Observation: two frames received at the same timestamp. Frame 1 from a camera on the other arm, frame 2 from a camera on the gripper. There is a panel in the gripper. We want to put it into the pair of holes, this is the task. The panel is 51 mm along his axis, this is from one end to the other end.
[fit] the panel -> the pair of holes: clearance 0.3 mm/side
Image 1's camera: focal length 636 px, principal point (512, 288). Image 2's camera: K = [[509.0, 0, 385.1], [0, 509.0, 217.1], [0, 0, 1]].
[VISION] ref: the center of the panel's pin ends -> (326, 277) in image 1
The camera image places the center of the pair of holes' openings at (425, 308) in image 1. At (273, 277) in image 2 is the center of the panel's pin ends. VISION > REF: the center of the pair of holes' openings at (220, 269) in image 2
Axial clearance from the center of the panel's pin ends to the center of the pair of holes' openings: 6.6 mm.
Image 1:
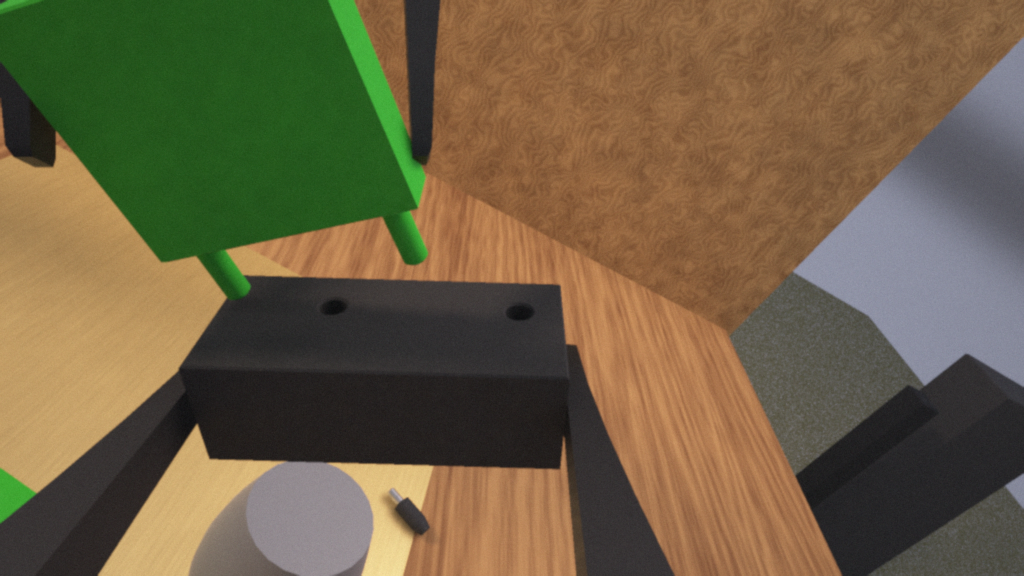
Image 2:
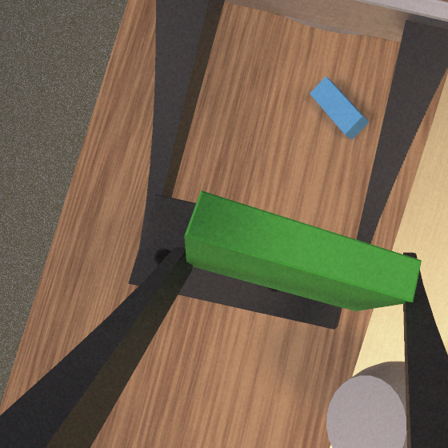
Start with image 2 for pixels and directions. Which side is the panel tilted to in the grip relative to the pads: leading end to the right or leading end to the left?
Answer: Left
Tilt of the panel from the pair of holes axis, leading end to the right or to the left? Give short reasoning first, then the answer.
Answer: Leading end at (273, 277)
50 mm back along its center line: (311, 249)
If it were straight, that would be at (225, 264)
The difference has a component of 83.3 px to the right
At about 5.51 px/mm, that's 83.3 / 5.51 = 15.1 mm
Its tail end leans asin(15.1 / 50) = 18° that way, so its leading end points to the left
So: Left
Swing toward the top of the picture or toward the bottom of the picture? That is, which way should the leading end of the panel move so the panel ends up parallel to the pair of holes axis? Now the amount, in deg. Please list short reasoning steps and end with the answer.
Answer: Leading end at (273, 277)
50 mm back along its center line: (311, 249)
If it were straight, that would be at (225, 264)
The difference has a component of 16.9 px toward the top of the picture
At about 5.46 px/mm, that's 16.9 / 5.46 = 3.1 mm
Its tail end leans asin(3.1 / 50) = 4° that way, so its leading end points toward the bottom of the picture
So: Up, 4°
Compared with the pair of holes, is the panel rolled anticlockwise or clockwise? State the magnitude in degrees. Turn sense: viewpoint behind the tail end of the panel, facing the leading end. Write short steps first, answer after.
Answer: Across its leading end, its midline runs from (205, 258) to (336, 295)
Matched to the pair of holes, that would run from (204, 261) to (336, 293)
So it's rolled about 2° clockwise
So: Clockwise, 2°
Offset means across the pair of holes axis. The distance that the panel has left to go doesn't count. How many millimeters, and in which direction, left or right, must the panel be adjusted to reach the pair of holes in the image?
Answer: 16.3 mm, left
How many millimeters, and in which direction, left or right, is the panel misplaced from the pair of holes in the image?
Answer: 16.3 mm, right
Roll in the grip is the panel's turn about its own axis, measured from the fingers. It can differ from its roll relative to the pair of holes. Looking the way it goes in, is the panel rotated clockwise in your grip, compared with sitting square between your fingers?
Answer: Yes
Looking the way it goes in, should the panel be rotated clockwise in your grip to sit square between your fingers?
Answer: No
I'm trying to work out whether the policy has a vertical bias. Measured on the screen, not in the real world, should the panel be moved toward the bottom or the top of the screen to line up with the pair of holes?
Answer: Top
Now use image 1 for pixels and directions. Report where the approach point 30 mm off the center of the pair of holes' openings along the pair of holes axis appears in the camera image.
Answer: (416, 146)
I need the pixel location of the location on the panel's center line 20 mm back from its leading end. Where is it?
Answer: (267, 178)
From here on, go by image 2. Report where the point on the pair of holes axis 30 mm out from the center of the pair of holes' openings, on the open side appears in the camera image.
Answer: (184, 261)
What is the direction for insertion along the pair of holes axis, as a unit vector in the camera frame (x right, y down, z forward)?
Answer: [-0.05, 0.16, 0.99]
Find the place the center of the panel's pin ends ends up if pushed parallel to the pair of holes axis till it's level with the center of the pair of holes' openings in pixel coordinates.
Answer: (276, 278)
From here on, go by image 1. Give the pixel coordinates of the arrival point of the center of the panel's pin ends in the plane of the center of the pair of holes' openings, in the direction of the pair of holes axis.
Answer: (331, 308)
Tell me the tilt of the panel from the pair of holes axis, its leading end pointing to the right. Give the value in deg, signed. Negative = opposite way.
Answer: +18
